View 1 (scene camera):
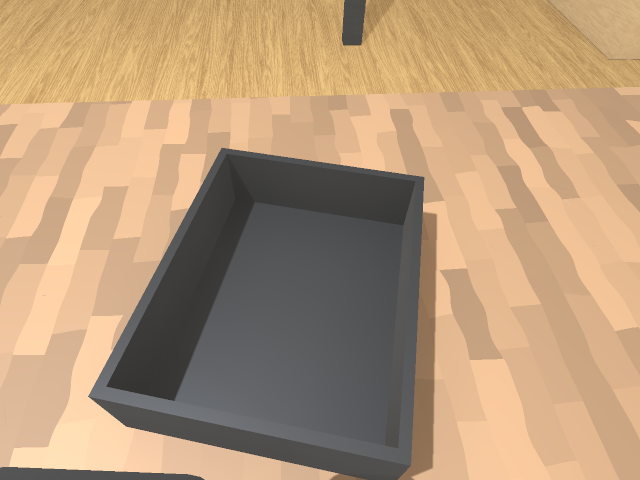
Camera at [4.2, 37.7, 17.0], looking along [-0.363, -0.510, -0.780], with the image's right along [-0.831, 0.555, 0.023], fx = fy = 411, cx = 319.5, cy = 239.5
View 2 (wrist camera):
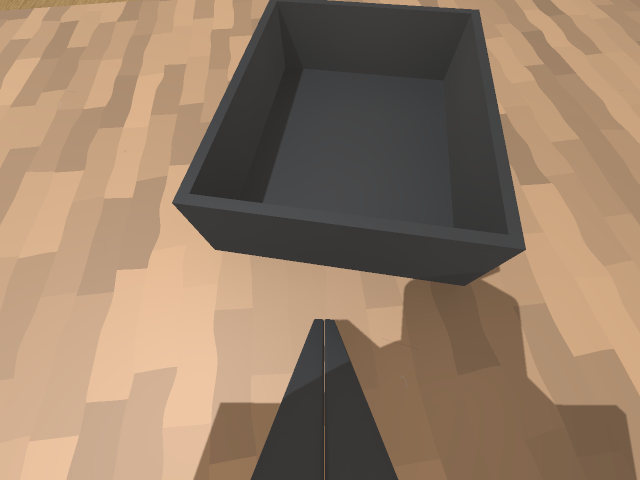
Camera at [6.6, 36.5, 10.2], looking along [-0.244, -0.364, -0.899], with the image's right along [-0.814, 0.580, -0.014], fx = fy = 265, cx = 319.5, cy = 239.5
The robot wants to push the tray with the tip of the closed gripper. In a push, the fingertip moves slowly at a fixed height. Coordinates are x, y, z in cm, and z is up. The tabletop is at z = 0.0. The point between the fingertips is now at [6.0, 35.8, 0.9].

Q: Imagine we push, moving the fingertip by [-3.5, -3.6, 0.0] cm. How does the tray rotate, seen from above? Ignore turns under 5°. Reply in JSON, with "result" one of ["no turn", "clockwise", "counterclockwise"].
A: {"result": "no turn"}

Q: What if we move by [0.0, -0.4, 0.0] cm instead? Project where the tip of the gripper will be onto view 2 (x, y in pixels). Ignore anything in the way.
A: [316, 326]

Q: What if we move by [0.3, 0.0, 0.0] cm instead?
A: [317, 342]
